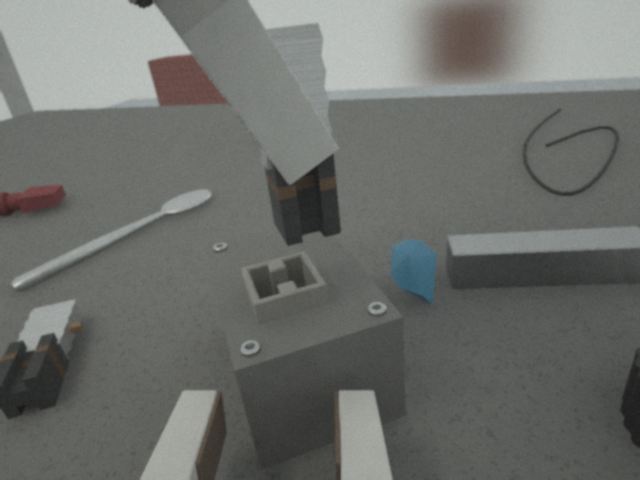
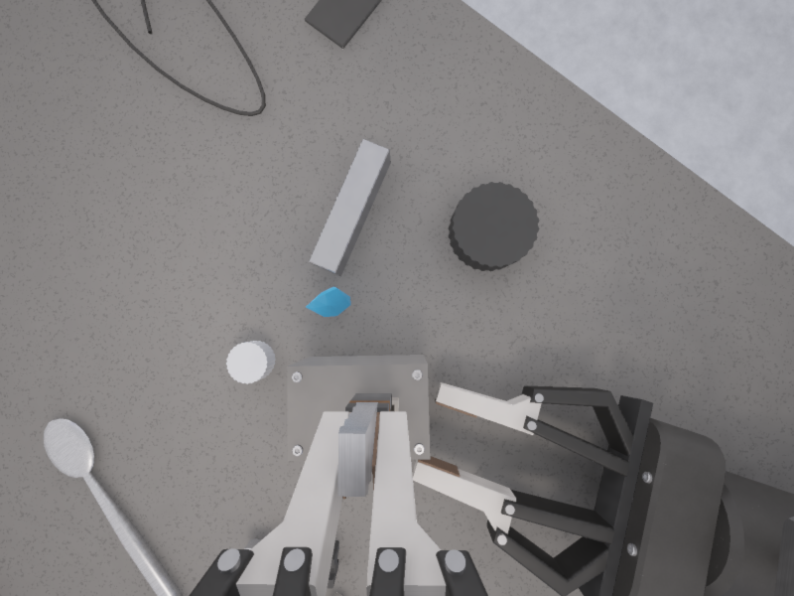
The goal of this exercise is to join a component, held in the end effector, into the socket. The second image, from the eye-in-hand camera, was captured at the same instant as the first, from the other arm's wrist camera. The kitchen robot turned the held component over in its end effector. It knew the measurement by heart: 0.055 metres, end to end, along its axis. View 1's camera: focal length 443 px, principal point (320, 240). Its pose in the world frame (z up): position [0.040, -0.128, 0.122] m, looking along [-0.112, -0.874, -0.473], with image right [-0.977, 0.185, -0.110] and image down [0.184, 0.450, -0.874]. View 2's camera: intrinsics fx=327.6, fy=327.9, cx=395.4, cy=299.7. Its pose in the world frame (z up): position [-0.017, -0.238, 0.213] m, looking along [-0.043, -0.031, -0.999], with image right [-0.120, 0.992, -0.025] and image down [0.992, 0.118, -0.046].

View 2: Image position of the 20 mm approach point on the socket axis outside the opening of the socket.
(373, 438)
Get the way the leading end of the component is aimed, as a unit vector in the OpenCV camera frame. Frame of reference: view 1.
[0.11, 0.89, 0.45]
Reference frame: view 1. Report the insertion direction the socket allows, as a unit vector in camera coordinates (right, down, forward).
[0.11, 0.87, 0.47]
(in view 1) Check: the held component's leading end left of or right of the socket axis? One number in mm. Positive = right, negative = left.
+9.7
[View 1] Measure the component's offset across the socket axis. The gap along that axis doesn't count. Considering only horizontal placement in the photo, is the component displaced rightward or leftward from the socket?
It's displaced rightward.
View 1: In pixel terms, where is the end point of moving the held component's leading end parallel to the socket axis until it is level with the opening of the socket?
(311, 266)
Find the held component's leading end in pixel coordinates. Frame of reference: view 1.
(306, 229)
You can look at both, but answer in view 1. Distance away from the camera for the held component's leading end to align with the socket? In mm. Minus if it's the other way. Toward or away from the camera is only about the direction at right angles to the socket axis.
-2.0
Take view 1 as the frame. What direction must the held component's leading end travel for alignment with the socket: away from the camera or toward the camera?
Toward
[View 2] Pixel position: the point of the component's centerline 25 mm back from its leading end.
(366, 429)
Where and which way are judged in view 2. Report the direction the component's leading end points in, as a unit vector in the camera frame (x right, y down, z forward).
[0.05, 0.06, 1.00]
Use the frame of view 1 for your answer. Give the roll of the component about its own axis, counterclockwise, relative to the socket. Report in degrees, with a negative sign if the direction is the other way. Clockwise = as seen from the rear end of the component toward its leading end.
-1
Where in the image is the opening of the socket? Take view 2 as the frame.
(376, 423)
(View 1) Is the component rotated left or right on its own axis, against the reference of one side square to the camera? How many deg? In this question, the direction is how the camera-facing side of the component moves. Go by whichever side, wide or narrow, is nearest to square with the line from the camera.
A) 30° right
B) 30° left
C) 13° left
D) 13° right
D
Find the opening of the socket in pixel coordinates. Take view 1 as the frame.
(281, 275)
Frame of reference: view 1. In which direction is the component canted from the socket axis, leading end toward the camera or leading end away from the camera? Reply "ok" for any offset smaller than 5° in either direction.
ok
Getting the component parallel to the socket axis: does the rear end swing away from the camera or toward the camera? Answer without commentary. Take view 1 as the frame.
Toward
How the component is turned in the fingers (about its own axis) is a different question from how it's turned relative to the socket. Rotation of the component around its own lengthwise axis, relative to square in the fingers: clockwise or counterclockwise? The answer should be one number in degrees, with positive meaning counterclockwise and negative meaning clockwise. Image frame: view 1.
0
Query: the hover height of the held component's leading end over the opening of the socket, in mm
13.3
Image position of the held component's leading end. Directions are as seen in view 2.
(374, 411)
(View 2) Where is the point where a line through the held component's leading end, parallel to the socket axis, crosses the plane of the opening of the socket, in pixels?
(376, 403)
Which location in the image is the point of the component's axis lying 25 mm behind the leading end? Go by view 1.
(295, 148)
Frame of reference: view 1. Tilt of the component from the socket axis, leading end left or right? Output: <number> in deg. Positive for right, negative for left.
0
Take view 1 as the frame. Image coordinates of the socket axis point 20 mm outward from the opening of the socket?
(271, 217)
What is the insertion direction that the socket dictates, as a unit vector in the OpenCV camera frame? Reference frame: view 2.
[0.03, 0.05, 1.00]
